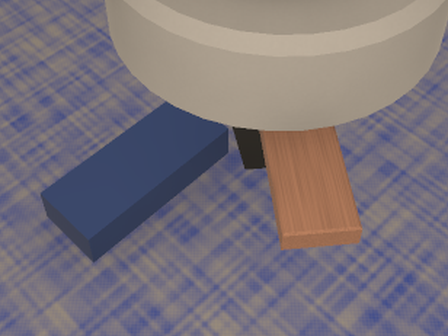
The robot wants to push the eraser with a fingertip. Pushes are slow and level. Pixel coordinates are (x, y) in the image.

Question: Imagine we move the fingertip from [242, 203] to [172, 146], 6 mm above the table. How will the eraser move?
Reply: It slides, and turns counterclockwise by about 30° (seen from above).
